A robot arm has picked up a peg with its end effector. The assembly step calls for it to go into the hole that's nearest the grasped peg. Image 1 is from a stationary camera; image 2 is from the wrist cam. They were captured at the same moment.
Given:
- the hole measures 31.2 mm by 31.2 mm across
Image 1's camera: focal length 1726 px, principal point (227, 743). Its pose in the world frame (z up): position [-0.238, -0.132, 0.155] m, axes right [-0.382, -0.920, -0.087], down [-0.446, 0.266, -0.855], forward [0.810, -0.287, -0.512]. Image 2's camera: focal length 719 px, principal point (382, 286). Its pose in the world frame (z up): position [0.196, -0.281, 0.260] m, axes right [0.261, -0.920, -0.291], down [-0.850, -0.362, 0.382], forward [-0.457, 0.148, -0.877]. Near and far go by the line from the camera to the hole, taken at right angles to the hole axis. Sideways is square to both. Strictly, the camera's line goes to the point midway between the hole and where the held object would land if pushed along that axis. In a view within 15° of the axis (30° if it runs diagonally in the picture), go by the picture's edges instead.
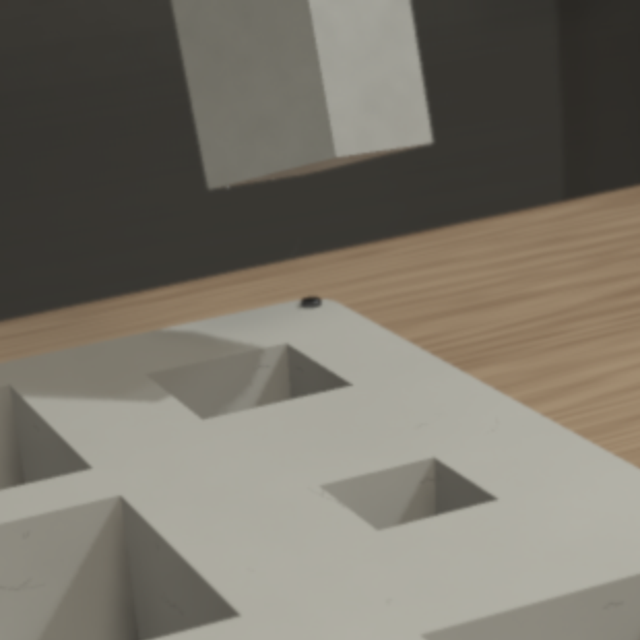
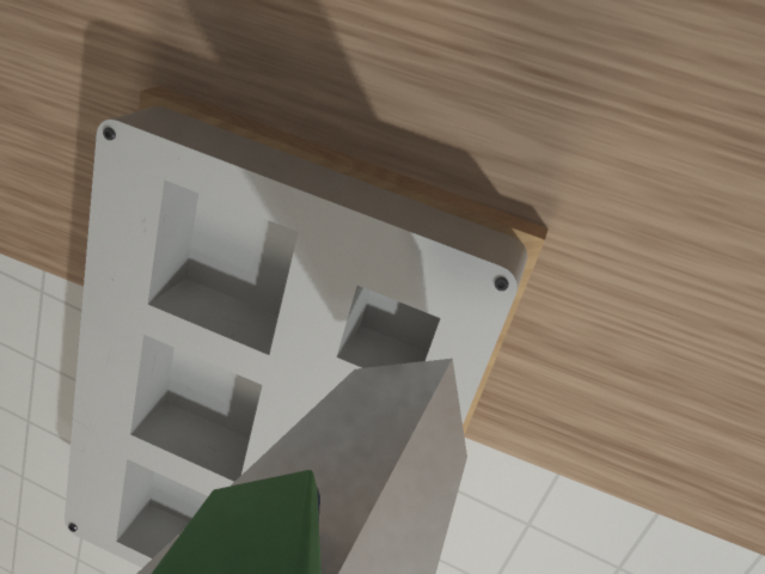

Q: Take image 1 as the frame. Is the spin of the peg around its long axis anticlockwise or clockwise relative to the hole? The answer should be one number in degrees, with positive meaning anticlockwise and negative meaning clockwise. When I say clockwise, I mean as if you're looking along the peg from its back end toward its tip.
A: 29
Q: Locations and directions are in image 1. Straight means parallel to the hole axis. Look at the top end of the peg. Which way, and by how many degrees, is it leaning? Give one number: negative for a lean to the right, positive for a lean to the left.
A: +7°
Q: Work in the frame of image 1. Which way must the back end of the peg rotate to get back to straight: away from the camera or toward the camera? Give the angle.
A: Toward the camera, 15°
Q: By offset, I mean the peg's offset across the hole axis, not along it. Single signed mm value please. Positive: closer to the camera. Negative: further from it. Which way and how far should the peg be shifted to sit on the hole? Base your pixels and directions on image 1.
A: 8.7
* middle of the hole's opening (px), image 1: (246, 379)
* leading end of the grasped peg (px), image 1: (320, 166)
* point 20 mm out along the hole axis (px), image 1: (238, 277)
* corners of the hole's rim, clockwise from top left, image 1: (144, 374), (286, 343), (353, 385), (202, 420)
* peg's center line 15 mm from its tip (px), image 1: (305, 82)
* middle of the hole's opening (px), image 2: (386, 338)
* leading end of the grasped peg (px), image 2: (410, 412)
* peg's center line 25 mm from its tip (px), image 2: (394, 439)
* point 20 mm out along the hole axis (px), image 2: (369, 365)
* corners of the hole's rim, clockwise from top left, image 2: (357, 285), (440, 318), (414, 389), (336, 357)
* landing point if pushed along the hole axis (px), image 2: (437, 355)
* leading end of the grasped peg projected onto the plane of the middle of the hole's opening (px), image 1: (331, 357)
